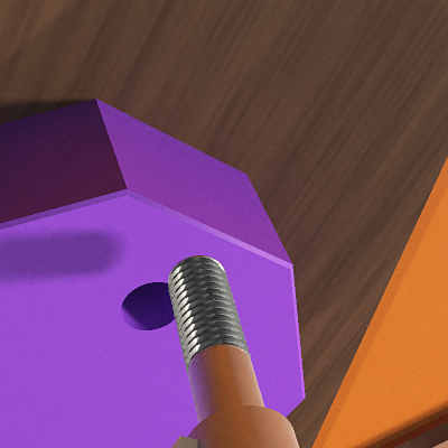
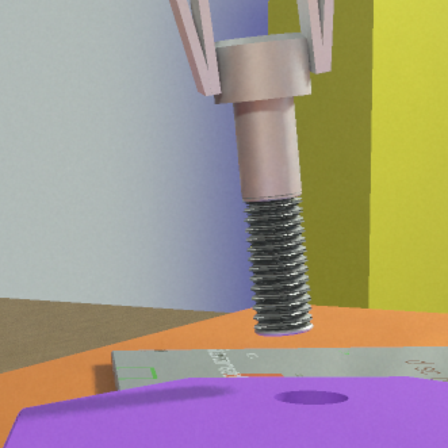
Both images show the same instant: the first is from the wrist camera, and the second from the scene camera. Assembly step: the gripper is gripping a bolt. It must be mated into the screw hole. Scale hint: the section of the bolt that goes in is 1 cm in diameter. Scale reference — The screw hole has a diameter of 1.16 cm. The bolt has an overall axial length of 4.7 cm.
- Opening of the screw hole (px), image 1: (152, 306)
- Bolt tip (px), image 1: (196, 277)
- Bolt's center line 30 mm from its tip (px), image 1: (229, 405)
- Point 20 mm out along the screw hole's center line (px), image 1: (178, 385)
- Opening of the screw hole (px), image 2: (310, 397)
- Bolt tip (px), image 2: (283, 330)
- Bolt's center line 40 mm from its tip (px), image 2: (261, 84)
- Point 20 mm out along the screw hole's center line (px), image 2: (312, 269)
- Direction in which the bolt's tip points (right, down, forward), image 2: [0.11, 0.98, 0.16]
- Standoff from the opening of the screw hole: 8.4 mm
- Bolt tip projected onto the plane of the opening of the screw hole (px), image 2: (283, 381)
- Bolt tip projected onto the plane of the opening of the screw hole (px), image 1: (184, 246)
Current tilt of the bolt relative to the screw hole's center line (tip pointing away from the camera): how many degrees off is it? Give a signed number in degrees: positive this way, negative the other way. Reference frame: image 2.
+2
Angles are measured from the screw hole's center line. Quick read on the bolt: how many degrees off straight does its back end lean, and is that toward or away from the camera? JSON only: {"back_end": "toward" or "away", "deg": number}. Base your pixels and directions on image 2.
{"back_end": "toward", "deg": 2}
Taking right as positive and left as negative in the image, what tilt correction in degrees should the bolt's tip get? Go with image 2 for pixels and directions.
-6°
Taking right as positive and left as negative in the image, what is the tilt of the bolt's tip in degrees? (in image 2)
6°
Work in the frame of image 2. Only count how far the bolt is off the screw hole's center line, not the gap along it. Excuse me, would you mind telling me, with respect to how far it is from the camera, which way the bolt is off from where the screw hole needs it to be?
Too far from the camera
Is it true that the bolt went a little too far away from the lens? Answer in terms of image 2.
Yes
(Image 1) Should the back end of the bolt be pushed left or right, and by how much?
Right, 5°
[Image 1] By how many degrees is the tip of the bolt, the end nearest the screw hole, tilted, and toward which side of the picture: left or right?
5° to the right
